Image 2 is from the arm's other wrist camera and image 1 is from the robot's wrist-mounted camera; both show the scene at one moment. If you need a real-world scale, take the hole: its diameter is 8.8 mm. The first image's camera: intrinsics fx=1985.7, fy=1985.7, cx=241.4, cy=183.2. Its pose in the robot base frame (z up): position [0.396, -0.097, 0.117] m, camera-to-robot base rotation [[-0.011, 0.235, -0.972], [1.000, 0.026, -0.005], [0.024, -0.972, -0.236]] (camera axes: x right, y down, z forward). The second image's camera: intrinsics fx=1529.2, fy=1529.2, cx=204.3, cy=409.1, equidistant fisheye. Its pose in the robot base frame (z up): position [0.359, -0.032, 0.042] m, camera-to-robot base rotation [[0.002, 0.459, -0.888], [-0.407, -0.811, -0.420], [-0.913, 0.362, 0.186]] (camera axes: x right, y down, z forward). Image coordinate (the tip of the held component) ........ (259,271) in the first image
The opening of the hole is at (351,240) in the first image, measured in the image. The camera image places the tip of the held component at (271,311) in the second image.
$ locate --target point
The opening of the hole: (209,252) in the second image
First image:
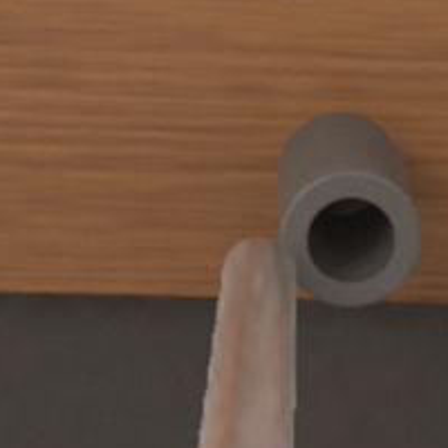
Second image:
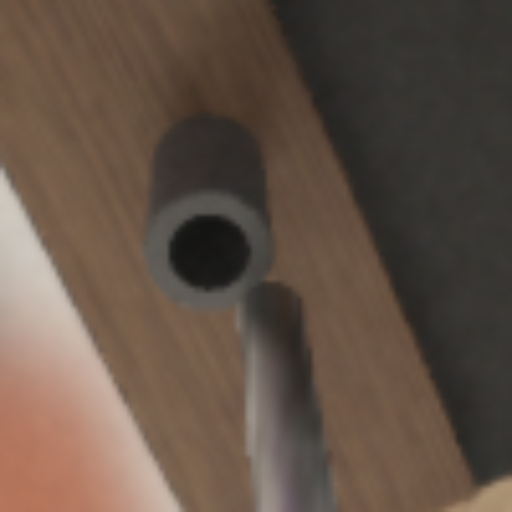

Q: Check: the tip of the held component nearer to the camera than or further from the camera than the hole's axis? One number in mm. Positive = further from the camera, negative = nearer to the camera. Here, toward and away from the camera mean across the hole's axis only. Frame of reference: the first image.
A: +2

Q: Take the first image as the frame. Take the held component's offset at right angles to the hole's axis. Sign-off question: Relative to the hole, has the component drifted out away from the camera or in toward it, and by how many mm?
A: Out away from the camera, 2 mm

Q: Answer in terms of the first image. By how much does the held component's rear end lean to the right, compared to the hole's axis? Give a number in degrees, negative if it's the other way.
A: -1

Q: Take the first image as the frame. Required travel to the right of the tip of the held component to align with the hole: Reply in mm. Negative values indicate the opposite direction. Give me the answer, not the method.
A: +9

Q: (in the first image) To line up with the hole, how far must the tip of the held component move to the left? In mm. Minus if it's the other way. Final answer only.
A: -9
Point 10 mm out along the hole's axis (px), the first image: (355,268)
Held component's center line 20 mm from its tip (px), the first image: (254,335)
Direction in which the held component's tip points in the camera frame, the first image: [0.03, -0.24, 0.97]
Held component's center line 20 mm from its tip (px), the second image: (282,397)
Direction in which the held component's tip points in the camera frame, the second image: [-0.01, -0.47, 0.88]
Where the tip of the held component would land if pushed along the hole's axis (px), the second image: (270,310)
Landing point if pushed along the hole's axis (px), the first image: (259,270)
